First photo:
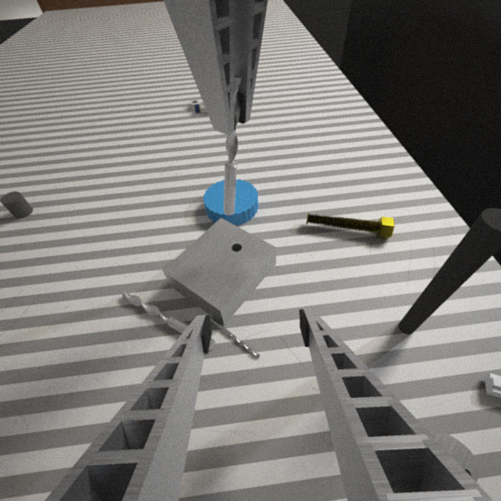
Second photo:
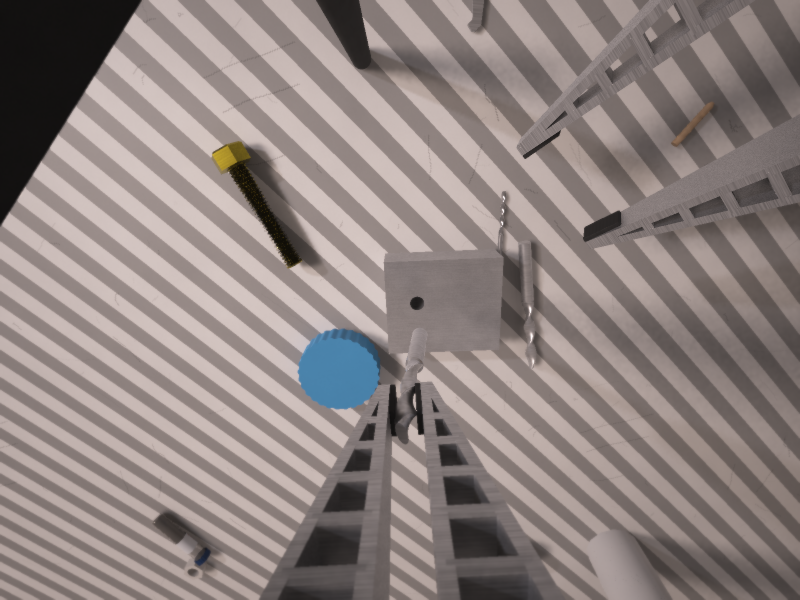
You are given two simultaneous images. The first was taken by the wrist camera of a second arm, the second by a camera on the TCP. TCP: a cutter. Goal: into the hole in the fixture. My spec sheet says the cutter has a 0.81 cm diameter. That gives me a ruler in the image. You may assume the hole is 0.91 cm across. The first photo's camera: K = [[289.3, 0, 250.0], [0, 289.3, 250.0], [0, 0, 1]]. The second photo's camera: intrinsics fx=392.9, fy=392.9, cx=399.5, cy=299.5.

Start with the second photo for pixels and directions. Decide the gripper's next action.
Swing the cutter's back end 6° right and 5° away from the camera, pivoting on its leading end. Move the cutter 3.4 mm towards the camera. Then slide it straight in.
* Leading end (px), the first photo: (228,212)
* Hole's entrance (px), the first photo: (236,247)
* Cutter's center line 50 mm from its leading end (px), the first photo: (231,152)
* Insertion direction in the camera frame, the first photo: [0.04, 0.63, 0.78]
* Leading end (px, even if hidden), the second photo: (420,334)
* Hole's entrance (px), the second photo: (417,303)
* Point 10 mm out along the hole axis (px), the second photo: (417,309)
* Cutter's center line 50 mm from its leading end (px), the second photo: (412,374)
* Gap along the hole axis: 39.5 mm
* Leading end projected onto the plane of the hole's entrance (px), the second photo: (417,308)
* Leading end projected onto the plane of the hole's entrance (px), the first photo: (233,245)
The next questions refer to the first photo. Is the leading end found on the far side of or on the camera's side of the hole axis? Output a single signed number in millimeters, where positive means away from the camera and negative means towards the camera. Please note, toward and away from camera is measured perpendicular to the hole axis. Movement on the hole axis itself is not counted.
2.5
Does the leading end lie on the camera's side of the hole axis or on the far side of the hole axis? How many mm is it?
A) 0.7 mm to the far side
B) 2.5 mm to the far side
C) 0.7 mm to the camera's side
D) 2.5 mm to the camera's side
B
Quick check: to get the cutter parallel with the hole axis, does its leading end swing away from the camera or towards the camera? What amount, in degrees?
Away, 1°
